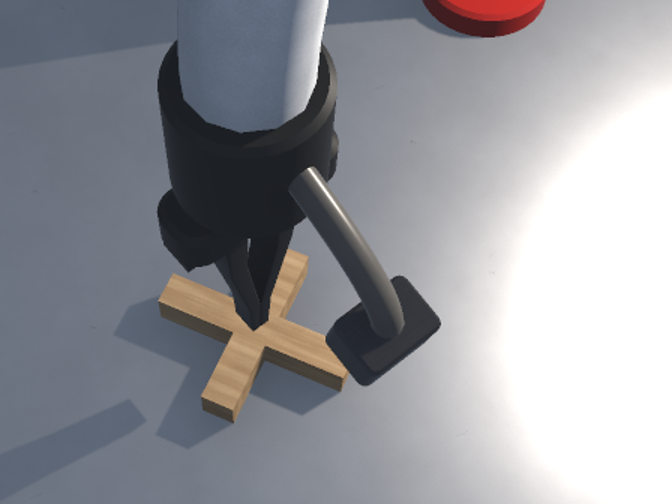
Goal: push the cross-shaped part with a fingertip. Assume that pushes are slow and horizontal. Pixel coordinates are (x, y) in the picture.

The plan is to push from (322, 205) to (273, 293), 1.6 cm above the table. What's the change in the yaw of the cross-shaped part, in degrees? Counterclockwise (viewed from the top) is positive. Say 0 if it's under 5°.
0
